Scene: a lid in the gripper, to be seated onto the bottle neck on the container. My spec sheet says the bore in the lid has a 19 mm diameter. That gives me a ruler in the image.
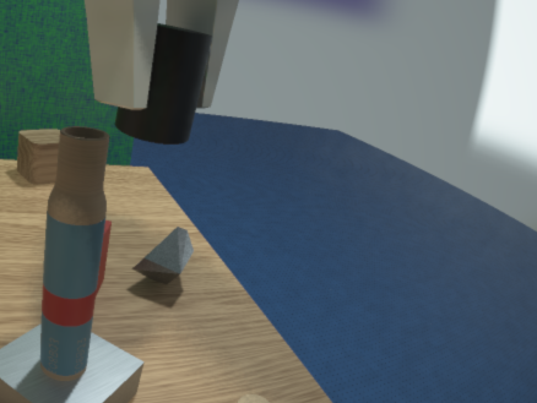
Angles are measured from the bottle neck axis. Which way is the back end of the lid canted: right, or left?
It's canted right.
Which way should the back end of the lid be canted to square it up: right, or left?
It should be canted left.
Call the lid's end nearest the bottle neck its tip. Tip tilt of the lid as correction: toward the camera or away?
As correction, the tip should be tilted 3.2° toward the camera.
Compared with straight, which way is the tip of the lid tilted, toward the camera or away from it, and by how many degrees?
Away from the camera, 3.2°
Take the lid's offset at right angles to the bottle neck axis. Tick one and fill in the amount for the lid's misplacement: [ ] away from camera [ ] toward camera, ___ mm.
Toward camera, 26 mm
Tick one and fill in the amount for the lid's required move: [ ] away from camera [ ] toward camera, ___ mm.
Away from camera, 26 mm
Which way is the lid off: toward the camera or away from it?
Toward the camera, 26 mm.
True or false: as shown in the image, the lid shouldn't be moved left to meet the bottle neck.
False
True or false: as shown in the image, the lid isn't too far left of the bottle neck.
True
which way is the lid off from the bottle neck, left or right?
right
